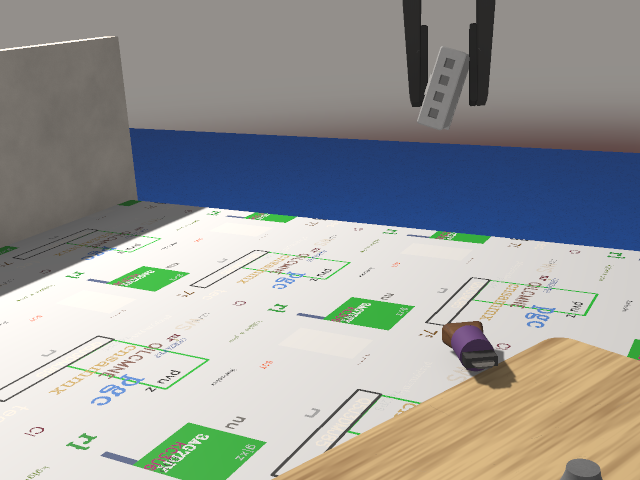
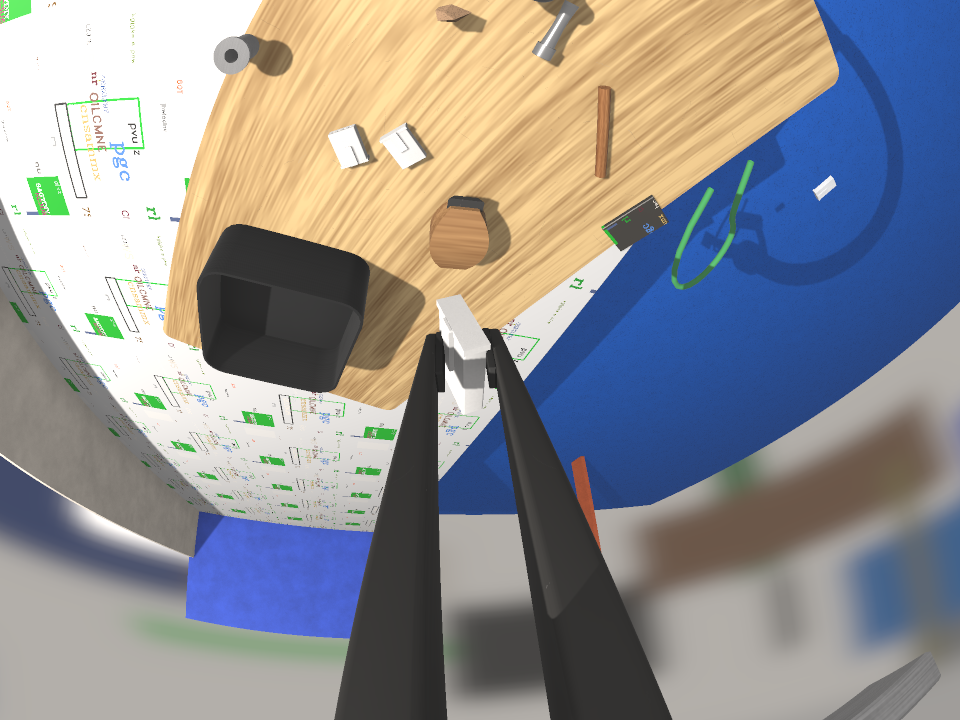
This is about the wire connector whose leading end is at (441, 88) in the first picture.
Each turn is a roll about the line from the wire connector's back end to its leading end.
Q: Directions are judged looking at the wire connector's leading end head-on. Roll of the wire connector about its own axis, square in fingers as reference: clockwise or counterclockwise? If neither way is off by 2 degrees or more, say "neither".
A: clockwise
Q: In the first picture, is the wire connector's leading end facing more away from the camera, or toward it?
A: toward
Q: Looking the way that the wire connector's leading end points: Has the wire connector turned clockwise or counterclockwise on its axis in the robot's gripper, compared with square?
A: counterclockwise
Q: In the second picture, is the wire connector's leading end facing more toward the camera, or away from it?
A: away
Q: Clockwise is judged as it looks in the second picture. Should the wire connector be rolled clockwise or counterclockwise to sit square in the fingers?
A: clockwise
